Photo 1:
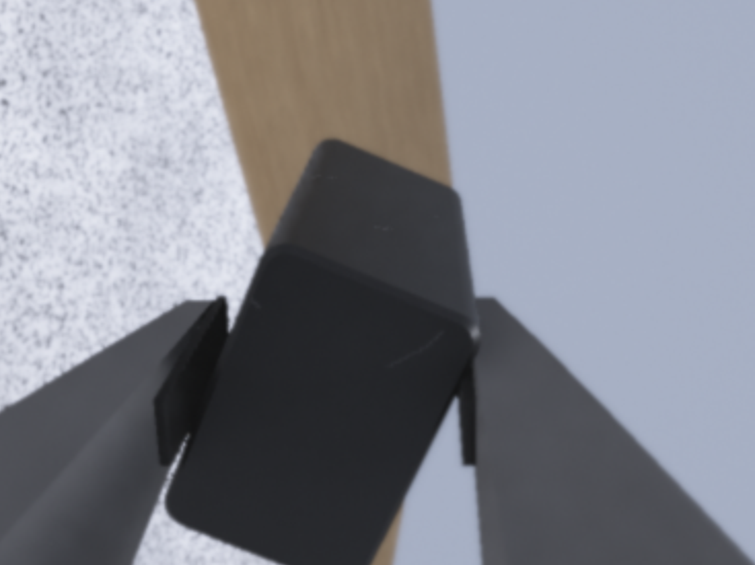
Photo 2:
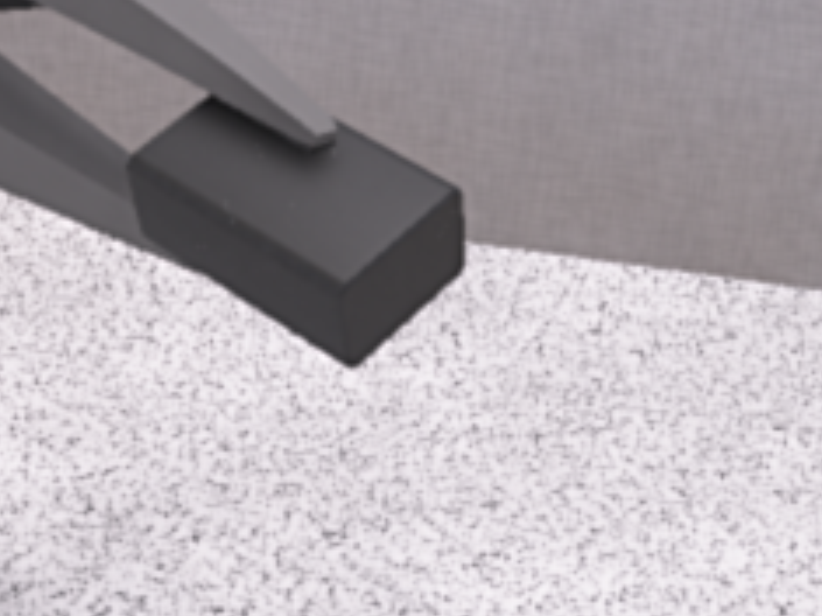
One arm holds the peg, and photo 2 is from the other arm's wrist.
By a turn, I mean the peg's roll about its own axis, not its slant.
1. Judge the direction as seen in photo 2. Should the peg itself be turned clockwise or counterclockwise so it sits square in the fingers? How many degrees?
clockwise, 25°
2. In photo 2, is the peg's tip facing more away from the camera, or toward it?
toward
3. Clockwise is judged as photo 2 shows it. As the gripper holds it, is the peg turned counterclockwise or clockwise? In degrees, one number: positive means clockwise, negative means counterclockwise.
-25
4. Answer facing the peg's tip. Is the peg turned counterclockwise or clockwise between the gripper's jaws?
counterclockwise
